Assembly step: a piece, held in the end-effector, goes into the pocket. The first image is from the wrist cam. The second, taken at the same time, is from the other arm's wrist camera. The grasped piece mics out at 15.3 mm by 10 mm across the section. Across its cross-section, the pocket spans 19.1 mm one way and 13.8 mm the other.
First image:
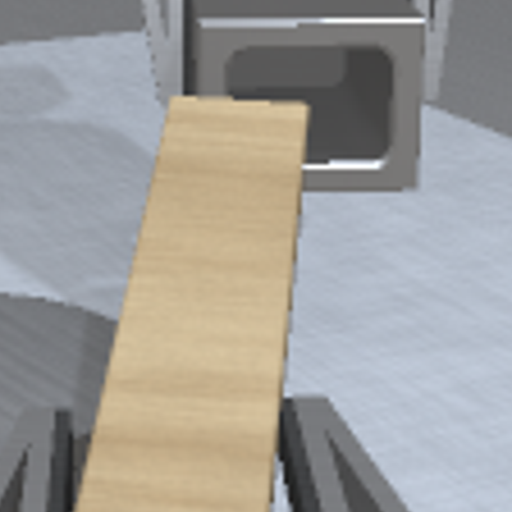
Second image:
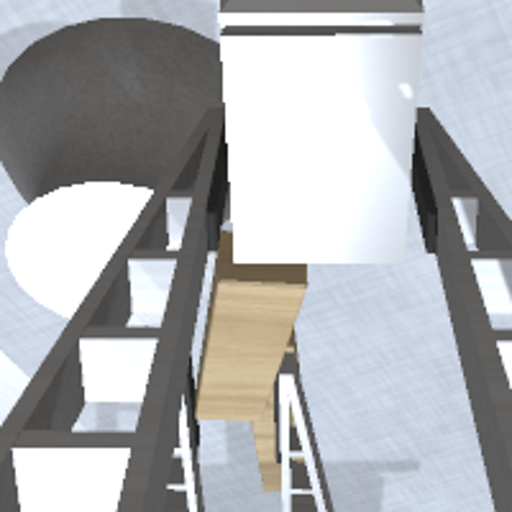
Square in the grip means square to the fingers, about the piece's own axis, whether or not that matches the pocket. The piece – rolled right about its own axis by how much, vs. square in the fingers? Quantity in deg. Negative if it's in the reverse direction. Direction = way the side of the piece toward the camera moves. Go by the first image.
3

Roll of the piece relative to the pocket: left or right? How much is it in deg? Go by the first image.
Right, 2°

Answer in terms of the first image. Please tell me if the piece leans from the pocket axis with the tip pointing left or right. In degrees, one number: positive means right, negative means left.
8

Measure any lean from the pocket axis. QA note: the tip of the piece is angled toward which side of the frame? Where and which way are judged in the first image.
Right

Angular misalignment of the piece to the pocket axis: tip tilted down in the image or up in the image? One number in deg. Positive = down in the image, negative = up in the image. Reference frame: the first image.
-17

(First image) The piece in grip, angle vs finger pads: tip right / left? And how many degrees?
Right, 9°

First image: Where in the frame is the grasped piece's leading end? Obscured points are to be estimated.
(237,136)

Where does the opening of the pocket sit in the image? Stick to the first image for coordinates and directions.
(310,108)

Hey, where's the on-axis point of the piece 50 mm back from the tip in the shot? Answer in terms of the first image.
(190,432)

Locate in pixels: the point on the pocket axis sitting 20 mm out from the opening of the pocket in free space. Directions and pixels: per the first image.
(331,152)

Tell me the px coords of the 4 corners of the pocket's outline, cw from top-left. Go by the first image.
(229,51), (394,48), (390,163), (228,166)

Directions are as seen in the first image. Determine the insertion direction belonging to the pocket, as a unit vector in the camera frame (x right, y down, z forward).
[0.01, -0.33, 0.94]

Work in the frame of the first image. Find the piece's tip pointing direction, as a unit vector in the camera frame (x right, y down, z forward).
[0.15, -0.59, 0.79]

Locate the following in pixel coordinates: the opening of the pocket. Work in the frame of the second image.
(317,217)

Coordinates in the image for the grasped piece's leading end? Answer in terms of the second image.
(263,258)

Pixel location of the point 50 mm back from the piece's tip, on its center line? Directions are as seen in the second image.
(237,363)

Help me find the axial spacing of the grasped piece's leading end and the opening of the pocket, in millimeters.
10.0 mm

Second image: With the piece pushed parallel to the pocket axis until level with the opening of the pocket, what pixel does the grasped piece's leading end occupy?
(261,215)

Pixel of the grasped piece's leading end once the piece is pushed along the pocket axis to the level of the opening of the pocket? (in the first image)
(232,115)
